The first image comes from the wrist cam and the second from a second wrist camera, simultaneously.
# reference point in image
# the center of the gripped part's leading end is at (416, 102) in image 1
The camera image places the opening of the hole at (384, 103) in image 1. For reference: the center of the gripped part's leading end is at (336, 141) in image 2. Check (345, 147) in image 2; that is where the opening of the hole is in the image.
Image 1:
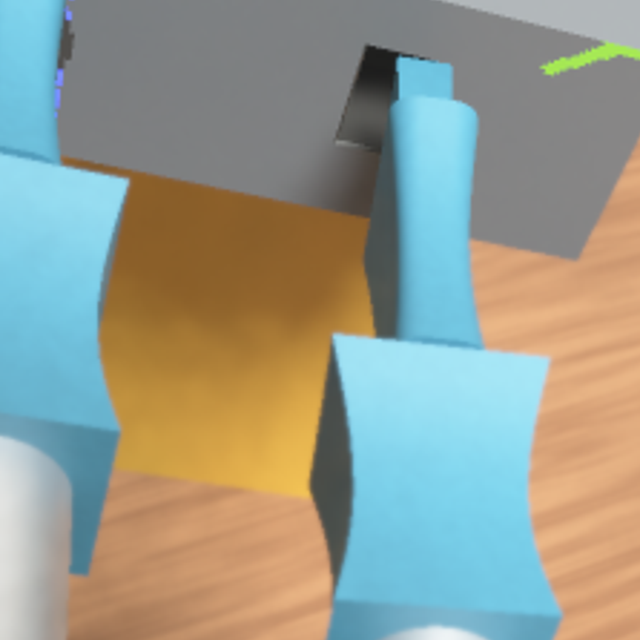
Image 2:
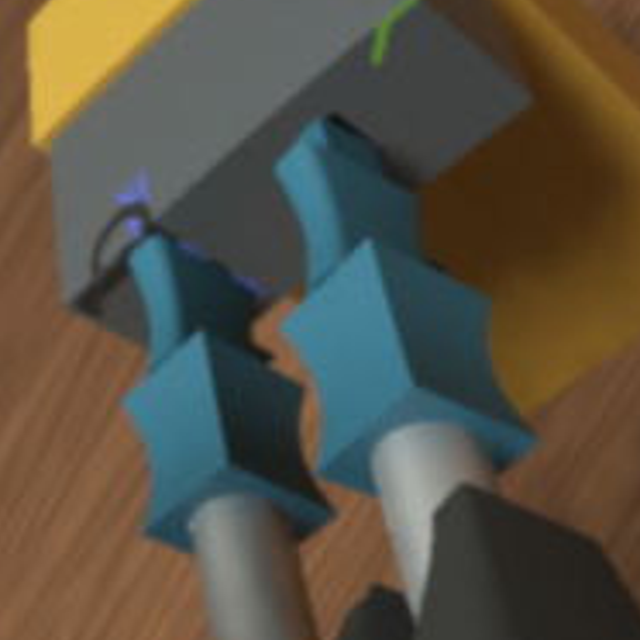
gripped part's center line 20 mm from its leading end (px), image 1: (421, 352)
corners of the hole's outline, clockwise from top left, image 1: (367, 47), (433, 62), (399, 155), (337, 142)
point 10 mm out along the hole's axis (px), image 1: (387, 221)
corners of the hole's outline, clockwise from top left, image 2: (302, 139), (333, 113), (387, 154), (357, 178)
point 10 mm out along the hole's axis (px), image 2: (363, 207)
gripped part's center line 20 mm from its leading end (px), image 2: (374, 271)
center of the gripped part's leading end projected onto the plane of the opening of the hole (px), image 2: (330, 123)
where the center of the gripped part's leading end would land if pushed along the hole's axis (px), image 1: (414, 67)
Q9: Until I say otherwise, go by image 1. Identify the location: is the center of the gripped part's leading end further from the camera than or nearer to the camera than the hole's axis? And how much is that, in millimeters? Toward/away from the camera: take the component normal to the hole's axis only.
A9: 3 mm nearer
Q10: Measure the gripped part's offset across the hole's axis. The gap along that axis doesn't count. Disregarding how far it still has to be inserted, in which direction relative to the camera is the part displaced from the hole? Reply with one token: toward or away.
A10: toward
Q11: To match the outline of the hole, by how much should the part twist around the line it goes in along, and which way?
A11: Clockwise, 7°.
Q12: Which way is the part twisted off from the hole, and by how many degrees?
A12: Counterclockwise, 7°
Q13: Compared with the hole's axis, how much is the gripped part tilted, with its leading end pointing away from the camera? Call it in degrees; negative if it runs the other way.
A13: 0
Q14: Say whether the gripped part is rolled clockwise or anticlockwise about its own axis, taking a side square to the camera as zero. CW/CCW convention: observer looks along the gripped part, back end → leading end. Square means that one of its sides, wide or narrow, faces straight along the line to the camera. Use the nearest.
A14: clockwise
